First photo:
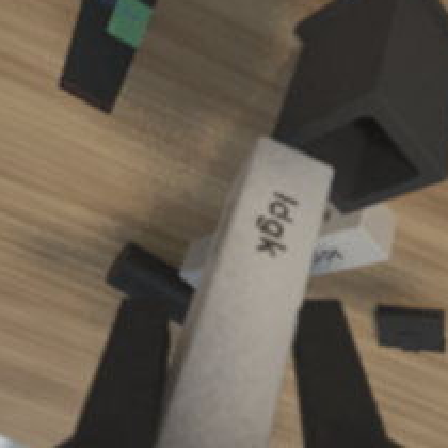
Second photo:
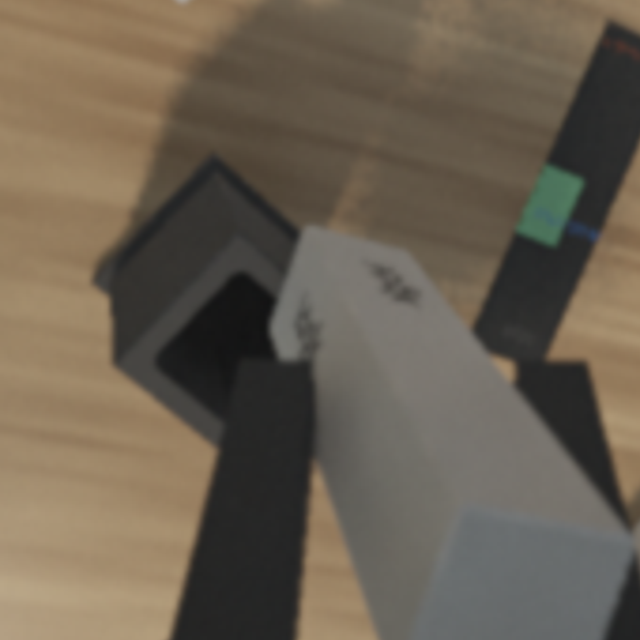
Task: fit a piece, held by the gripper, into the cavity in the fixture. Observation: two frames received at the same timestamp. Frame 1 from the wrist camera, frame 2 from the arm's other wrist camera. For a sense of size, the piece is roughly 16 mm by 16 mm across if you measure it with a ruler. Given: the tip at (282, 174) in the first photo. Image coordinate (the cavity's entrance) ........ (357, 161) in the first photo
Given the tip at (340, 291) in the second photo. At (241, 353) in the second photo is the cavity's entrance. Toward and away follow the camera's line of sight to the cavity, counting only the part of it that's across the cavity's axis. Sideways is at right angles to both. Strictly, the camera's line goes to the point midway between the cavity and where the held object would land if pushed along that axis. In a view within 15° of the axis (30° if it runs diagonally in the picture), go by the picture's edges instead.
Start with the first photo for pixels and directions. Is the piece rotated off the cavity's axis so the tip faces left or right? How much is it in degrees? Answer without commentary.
1° left
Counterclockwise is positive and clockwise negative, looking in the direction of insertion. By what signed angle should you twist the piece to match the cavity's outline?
-26°
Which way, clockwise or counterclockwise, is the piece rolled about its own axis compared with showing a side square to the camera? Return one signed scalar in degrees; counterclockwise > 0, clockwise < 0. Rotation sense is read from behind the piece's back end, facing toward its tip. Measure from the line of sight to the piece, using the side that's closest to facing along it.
-12
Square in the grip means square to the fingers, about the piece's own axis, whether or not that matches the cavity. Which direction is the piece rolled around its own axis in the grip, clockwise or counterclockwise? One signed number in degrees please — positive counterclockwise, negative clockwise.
-20
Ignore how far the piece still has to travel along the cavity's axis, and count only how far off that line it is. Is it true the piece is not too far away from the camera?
No
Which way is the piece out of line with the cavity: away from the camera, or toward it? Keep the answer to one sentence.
It is out of line away from the camera.
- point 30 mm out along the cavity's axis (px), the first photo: (326, 293)
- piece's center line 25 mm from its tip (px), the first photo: (252, 274)
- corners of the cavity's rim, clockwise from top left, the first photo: (293, 148), (370, 112), (423, 176), (346, 203)
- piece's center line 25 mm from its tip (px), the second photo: (381, 365)
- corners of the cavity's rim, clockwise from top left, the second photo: (240, 265), (330, 344), (242, 438), (148, 362)
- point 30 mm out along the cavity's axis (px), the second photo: (273, 458)
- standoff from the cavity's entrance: 0.0 cm
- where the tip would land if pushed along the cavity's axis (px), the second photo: (339, 290)
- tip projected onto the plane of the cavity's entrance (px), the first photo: (282, 173)
